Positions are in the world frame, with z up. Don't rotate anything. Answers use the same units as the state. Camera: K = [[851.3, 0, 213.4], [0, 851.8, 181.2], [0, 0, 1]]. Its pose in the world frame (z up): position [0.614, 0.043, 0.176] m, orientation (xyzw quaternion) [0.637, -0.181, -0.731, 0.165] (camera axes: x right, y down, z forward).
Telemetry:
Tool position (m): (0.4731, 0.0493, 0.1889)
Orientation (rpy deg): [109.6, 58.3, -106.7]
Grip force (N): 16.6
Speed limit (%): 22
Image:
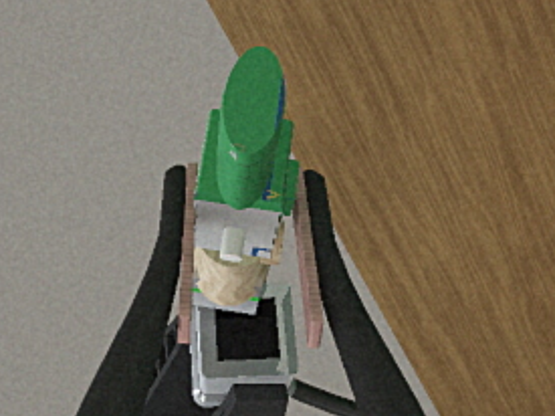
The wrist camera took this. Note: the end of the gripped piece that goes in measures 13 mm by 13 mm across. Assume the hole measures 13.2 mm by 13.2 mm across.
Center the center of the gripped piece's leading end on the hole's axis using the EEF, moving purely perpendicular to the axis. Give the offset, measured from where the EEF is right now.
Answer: (0.0032, -0.0093, -0.0002)
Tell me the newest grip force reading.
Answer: 16.6 N
